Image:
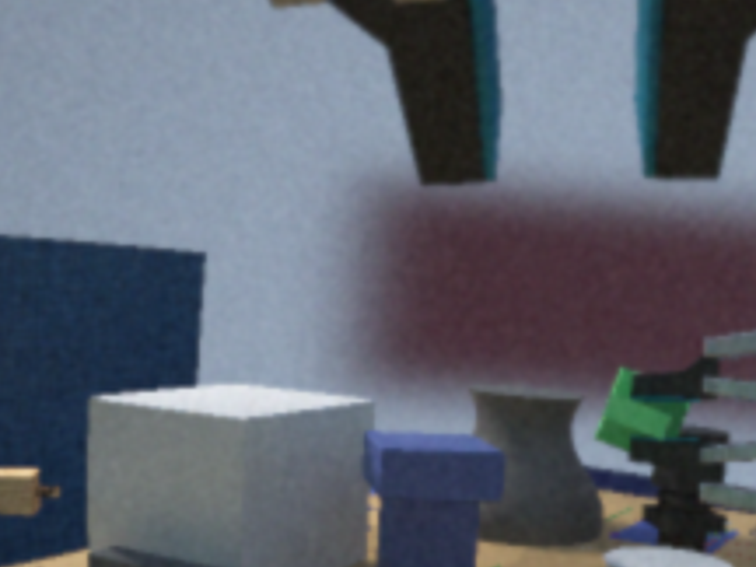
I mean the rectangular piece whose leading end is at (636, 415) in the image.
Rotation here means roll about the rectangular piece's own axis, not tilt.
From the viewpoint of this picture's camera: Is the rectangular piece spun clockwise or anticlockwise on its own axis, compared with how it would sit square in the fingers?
clockwise
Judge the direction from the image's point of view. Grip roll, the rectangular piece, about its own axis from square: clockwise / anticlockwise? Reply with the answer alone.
clockwise
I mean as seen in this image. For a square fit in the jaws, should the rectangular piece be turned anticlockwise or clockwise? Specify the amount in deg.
anticlockwise, 20.0°
